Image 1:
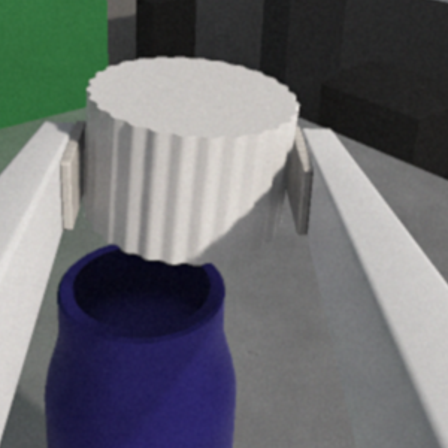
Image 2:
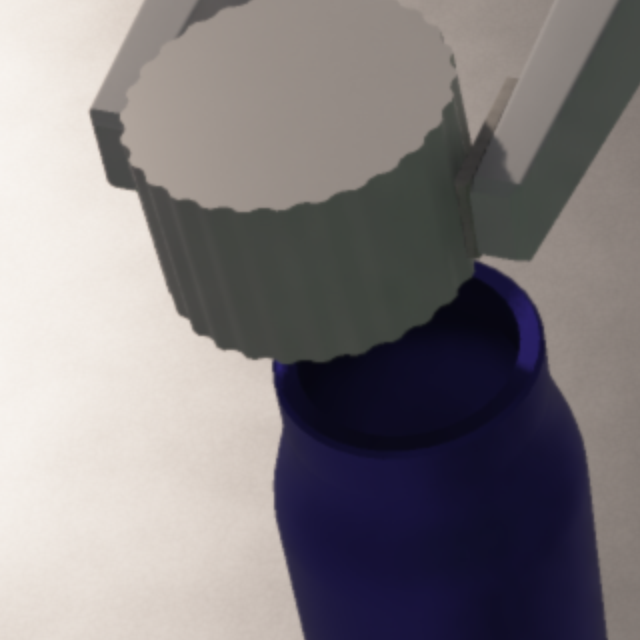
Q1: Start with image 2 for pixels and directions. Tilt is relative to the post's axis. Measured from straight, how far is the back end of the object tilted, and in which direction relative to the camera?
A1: 3°, away from the camera

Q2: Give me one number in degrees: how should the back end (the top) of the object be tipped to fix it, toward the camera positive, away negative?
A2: +3°

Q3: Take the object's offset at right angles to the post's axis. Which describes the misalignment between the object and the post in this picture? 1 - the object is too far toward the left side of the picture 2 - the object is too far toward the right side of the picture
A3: 1

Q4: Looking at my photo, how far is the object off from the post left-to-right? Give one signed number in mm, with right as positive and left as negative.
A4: -8.5 mm

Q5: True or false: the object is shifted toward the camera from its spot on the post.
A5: False

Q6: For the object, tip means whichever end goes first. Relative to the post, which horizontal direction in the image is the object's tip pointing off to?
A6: Right

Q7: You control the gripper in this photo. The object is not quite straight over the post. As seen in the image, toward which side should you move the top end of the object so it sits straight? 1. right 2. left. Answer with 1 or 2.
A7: 1

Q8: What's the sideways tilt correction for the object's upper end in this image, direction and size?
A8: Right, 2°
